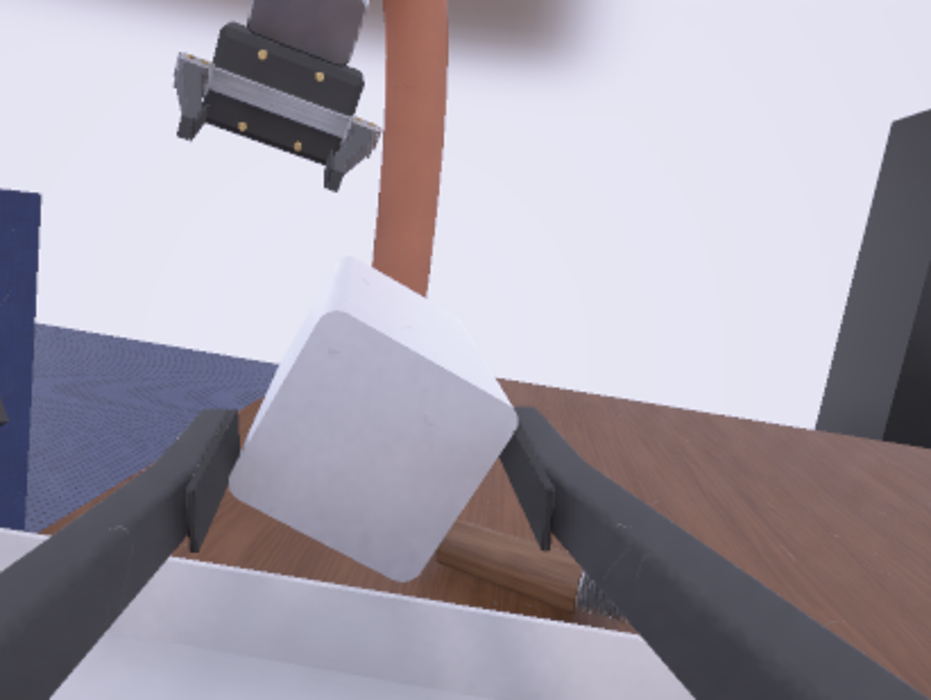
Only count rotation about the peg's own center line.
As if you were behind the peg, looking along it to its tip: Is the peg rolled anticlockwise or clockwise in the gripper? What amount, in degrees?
clockwise, 30 degrees

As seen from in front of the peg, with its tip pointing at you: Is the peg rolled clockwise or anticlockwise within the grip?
anticlockwise

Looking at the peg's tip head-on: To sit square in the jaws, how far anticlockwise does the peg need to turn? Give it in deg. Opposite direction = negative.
-30

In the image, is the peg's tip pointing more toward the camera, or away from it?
away

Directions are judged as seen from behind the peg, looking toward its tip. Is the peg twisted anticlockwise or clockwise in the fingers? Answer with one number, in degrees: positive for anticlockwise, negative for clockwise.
-30
